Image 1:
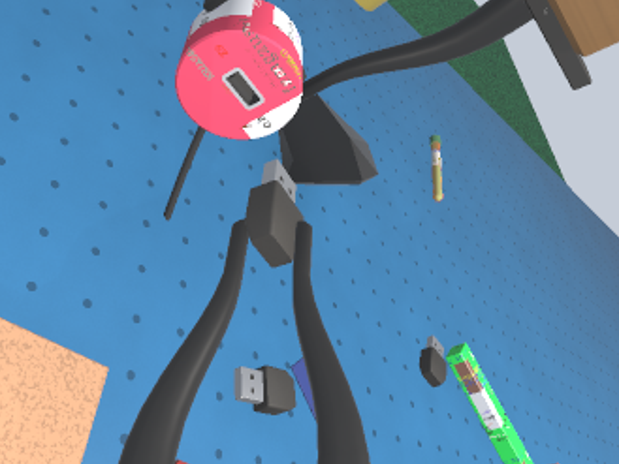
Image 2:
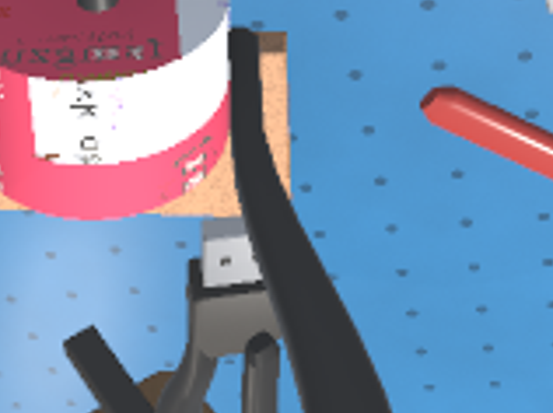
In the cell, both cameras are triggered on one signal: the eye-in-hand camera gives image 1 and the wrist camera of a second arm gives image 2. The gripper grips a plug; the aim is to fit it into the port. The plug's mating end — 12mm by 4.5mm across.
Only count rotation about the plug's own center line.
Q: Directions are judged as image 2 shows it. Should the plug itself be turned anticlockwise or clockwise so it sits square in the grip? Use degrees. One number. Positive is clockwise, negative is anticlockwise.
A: -26

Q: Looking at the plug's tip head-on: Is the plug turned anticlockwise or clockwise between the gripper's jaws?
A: Clockwise
